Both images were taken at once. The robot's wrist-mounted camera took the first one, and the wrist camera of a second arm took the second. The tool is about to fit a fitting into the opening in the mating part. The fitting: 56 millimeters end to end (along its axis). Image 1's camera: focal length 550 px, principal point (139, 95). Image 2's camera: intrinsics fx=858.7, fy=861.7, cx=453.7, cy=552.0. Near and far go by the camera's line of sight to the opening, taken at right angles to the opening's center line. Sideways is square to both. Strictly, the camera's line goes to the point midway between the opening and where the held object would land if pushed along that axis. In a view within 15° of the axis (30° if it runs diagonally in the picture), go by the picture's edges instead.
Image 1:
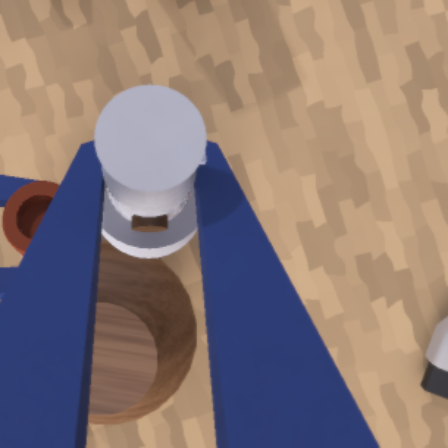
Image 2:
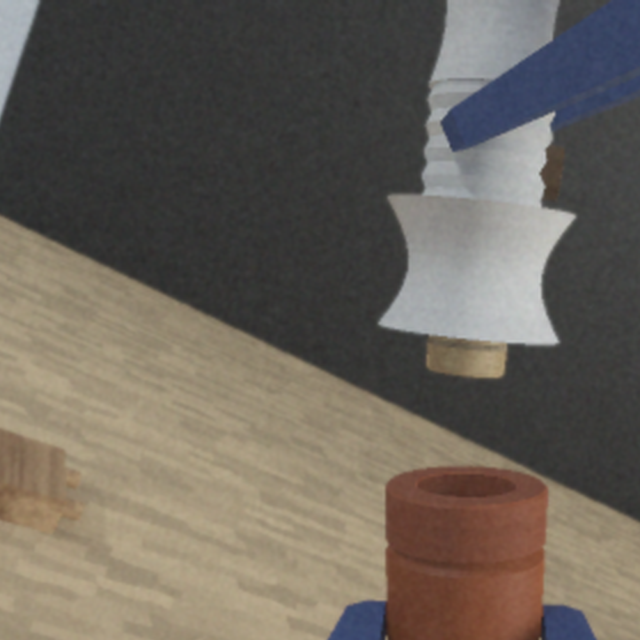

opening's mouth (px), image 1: (39, 216)
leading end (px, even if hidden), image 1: (148, 204)
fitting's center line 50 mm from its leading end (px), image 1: (150, 146)
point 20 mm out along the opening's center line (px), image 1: (24, 194)
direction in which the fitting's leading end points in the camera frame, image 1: [0.01, 0.38, 0.92]
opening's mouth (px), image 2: (466, 483)
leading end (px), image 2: (464, 371)
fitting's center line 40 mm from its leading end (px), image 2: (494, 82)
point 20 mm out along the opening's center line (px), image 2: (470, 319)
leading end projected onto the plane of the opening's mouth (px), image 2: (463, 437)
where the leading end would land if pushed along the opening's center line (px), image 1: (148, 215)
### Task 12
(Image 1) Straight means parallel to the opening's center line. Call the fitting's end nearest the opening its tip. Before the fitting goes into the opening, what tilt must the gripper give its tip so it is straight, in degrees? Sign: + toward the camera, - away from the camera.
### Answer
+5°
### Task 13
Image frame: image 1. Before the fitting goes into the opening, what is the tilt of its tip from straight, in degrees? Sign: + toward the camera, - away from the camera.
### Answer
-5°
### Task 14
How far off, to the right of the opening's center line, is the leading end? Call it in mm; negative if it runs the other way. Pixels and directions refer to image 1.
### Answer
28
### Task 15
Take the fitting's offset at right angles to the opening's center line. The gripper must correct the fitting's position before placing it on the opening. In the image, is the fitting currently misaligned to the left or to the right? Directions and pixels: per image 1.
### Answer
To the right
